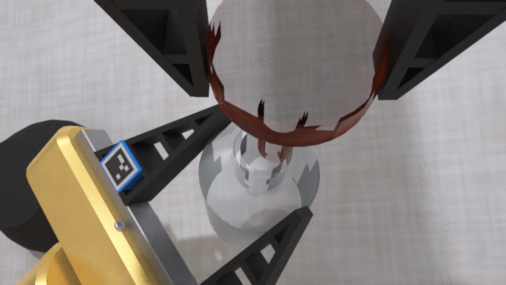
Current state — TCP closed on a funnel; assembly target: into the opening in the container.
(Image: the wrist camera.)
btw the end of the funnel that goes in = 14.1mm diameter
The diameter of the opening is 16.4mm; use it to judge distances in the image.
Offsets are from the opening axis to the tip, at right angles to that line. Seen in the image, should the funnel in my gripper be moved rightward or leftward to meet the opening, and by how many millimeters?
Leftward, 3.8 mm

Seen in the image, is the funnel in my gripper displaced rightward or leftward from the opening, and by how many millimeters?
Rightward, 3.8 mm

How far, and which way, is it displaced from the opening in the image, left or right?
3.8 mm right

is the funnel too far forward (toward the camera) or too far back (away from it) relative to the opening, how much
too far forward, 2.5 mm

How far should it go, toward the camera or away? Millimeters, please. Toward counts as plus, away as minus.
-2.5 mm
